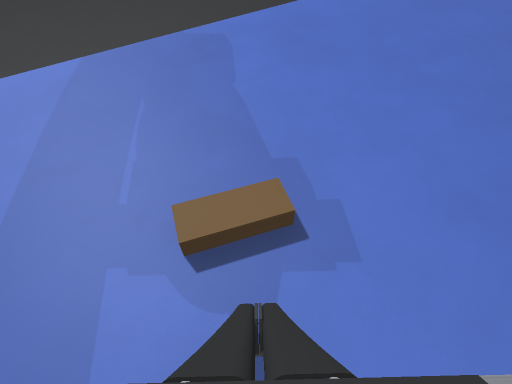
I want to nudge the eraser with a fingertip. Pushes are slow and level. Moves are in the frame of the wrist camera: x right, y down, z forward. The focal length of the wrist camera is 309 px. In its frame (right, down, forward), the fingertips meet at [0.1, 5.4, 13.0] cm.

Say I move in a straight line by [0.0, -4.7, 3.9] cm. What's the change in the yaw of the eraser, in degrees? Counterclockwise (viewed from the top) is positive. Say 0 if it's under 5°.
33
